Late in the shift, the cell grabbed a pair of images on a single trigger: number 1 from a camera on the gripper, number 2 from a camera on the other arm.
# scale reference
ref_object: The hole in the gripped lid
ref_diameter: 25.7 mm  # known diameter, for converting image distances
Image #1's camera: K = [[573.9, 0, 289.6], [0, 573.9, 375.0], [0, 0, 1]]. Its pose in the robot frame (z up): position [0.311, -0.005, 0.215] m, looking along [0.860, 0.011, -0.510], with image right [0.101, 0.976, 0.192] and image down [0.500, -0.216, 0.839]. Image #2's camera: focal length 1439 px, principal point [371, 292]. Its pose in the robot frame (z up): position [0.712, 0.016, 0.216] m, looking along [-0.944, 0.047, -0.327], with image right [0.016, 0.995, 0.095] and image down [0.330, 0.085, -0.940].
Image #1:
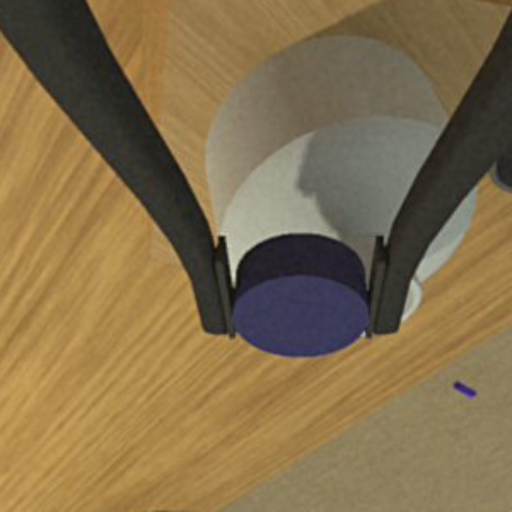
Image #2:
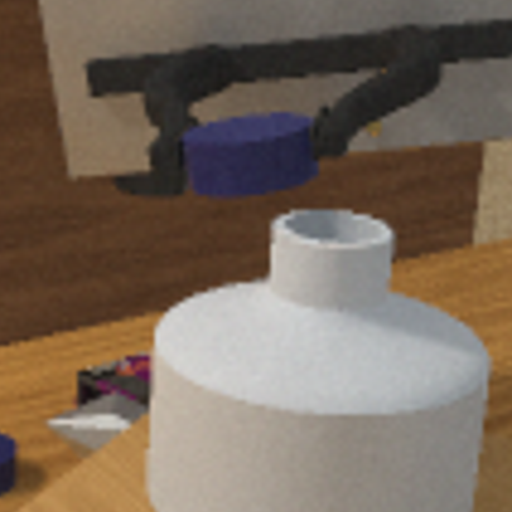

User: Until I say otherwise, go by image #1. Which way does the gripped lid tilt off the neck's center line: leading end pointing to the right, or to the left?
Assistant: Right
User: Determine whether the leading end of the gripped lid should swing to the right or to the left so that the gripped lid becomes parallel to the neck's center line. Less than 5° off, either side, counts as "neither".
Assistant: Left
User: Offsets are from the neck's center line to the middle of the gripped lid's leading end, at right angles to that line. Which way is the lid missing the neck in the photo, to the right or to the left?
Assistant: It's missing it to the left.
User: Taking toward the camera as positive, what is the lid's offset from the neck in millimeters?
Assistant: 23.1 mm
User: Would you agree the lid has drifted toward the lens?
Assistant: Yes
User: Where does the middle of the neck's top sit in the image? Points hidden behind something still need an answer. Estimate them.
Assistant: [374, 307]
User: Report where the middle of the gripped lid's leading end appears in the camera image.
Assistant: [300, 278]
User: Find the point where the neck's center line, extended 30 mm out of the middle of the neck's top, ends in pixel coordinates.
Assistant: [409, 411]
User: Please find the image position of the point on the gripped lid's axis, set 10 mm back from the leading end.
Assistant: [300, 315]
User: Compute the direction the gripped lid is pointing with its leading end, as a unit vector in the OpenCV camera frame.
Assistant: [0.01, -0.86, 0.51]
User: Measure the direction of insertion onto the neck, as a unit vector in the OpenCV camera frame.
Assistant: [-0.19, -0.84, 0.51]
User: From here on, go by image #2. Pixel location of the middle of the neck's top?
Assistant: [334, 227]
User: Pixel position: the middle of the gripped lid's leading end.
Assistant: [254, 179]
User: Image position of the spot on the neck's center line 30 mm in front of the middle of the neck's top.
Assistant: [347, 81]
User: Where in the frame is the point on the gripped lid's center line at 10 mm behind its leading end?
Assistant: [248, 134]
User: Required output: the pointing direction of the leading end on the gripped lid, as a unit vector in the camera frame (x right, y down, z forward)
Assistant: [0.11, 0.94, 0.32]
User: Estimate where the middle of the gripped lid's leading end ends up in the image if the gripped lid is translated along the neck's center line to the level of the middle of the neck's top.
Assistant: [253, 192]
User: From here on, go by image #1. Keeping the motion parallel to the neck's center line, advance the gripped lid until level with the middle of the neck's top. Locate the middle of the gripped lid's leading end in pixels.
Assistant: [297, 268]
